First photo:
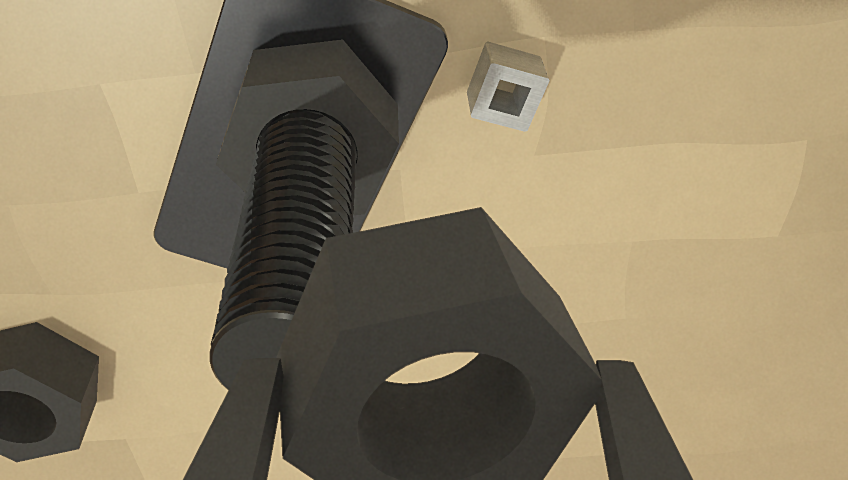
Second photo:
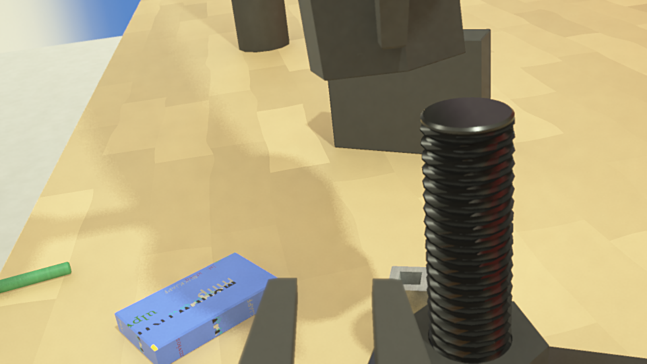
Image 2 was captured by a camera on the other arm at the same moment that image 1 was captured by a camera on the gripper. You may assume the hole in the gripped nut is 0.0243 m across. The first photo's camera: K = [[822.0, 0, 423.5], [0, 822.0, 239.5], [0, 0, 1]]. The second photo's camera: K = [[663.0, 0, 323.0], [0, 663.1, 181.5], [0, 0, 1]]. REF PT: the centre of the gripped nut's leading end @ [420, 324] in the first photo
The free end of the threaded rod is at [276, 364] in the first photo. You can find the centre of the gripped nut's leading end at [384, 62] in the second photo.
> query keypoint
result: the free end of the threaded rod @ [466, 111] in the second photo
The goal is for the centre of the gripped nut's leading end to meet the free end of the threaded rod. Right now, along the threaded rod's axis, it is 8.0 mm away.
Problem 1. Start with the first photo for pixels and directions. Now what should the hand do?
Tilt the gripped nut's back end 8.1° to the left and 3.8° further from the camera, pivoting on its leading end. Move the gripped nut 22.7 mm to the left and 18.2 mm further from the camera. Then slide it straight on.
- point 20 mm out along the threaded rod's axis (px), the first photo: [263, 459]
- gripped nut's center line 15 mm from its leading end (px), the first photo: [439, 393]
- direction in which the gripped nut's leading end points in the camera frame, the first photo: [-0.18, -0.55, 0.82]
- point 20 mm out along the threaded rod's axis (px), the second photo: [465, 31]
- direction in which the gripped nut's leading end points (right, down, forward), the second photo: [0.17, 0.94, 0.29]
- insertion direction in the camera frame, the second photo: [0.11, 0.90, 0.43]
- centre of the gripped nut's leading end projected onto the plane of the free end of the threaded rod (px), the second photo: [386, 90]
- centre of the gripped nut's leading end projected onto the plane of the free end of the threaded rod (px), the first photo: [418, 290]
